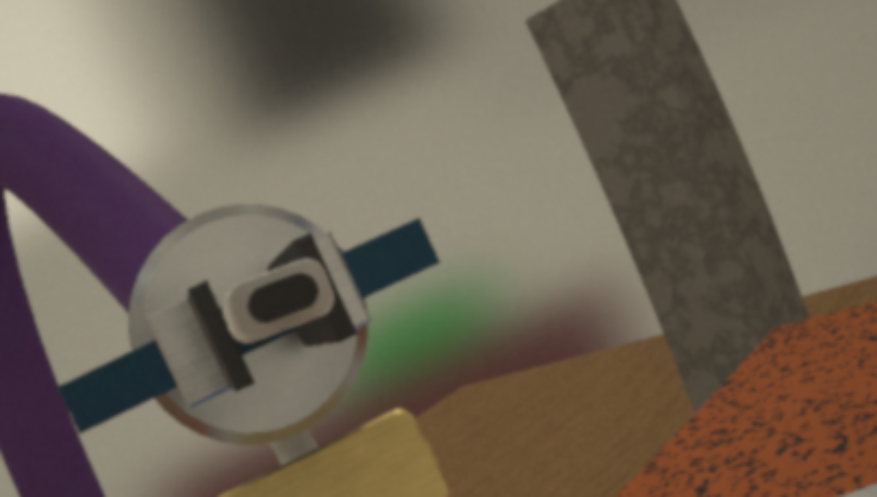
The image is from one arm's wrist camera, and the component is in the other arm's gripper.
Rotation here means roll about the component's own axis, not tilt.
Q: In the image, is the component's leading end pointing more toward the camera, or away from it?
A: Toward
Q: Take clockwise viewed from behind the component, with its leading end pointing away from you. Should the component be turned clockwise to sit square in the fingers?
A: Yes
